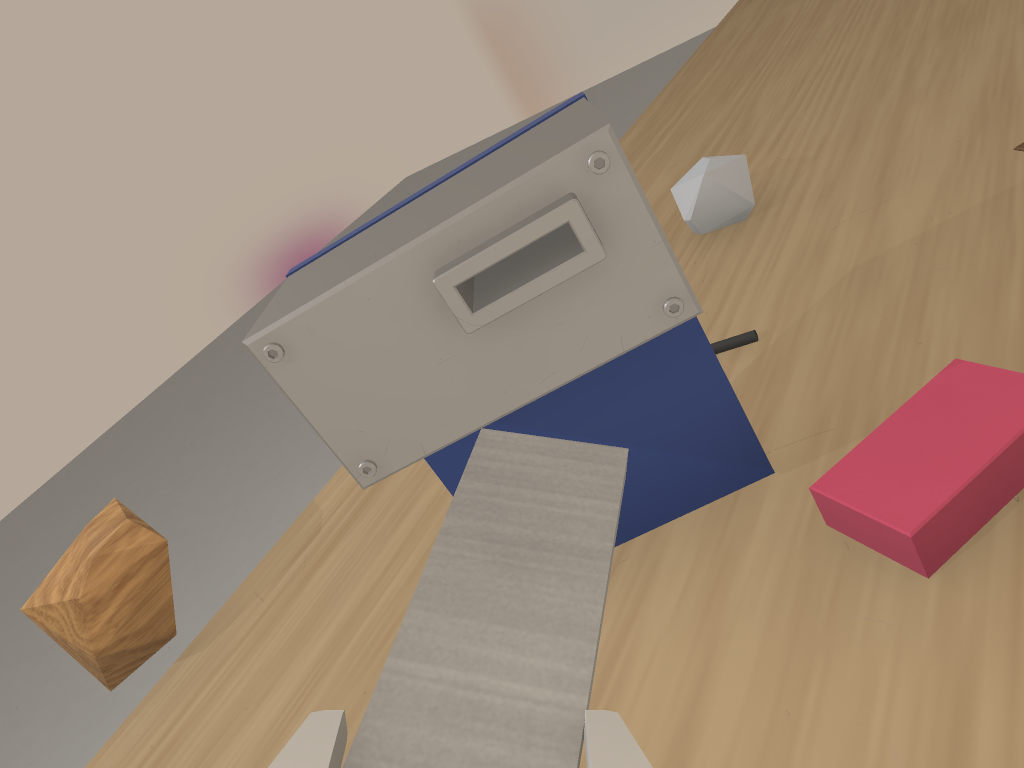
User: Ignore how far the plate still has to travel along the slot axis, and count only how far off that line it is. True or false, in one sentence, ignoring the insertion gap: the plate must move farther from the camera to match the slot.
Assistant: False, it must not move farther from the camera.
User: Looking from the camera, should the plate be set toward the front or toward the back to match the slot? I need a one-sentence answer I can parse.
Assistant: It should be set toward the front.
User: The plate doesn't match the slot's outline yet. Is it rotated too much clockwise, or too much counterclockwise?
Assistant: It's rotated too much clockwise.
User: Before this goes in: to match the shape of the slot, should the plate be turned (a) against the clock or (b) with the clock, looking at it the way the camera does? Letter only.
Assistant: a
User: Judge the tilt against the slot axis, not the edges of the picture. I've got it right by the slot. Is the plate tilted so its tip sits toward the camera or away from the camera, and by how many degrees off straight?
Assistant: Tip toward the camera, 8°
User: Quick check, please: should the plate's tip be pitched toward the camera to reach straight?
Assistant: No
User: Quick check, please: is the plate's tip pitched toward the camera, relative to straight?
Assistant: Yes
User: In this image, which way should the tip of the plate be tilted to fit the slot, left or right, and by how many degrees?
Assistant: Left, 16 degrees
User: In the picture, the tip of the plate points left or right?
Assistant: right
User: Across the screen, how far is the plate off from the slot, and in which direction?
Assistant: 2 mm to the right
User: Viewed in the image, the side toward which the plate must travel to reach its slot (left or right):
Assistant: Left
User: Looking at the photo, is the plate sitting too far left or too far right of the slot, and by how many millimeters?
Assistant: Too far right, 2 mm
